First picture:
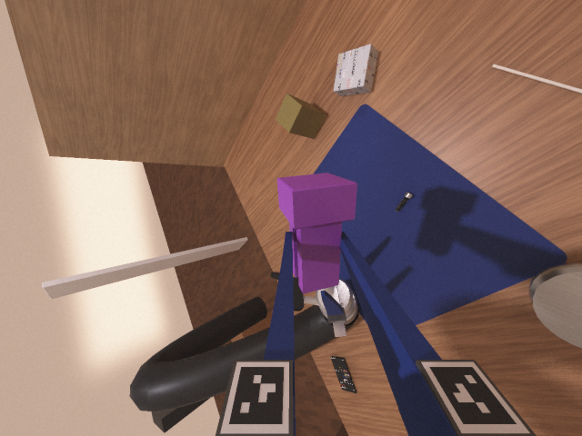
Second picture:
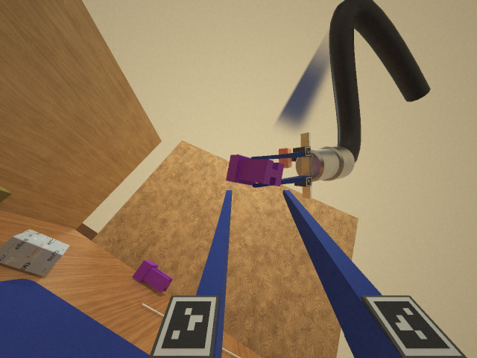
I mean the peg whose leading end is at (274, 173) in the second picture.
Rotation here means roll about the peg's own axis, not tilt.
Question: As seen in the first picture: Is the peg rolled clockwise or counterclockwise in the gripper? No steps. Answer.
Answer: Counterclockwise
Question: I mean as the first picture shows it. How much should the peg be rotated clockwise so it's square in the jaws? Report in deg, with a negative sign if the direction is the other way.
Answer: 16
